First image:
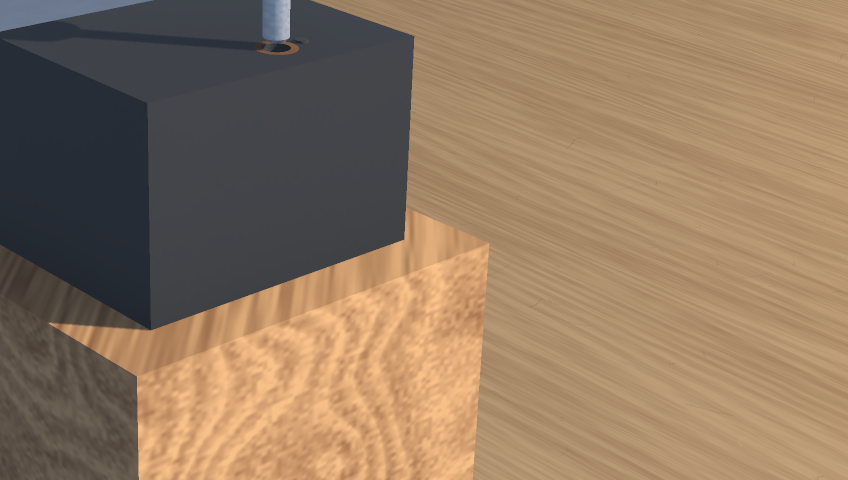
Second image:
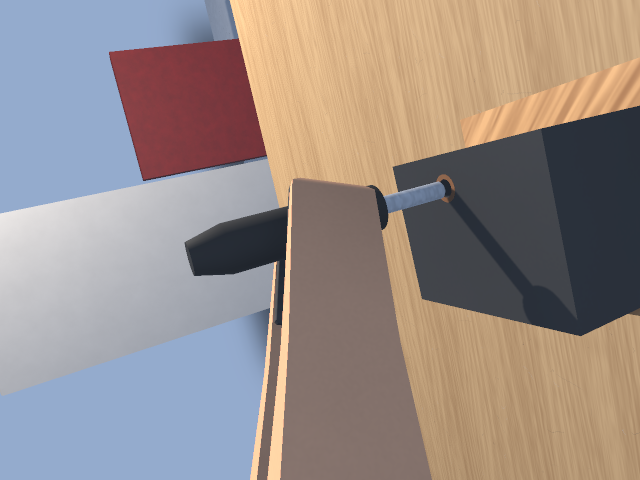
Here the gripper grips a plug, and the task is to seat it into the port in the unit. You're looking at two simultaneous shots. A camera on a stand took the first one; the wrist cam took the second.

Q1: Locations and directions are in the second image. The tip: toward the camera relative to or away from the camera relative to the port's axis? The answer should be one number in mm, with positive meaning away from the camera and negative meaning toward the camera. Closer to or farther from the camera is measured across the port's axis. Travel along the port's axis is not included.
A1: 0

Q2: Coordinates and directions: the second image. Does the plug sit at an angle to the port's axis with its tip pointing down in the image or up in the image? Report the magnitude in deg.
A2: 0 deg
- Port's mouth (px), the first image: (276, 48)
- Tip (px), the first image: (276, 40)
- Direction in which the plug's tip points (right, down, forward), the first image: [-0.04, 0.91, 0.40]
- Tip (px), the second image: (441, 189)
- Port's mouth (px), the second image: (445, 188)
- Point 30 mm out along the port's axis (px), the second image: (331, 219)
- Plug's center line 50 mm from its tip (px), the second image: (234, 246)
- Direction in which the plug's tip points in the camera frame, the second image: [0.90, -0.25, 0.36]
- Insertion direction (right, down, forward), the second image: [0.90, -0.25, 0.36]
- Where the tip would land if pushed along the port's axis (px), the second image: (445, 188)
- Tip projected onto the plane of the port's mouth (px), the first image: (275, 48)

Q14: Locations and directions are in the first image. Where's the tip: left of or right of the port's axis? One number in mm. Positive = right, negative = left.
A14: 0
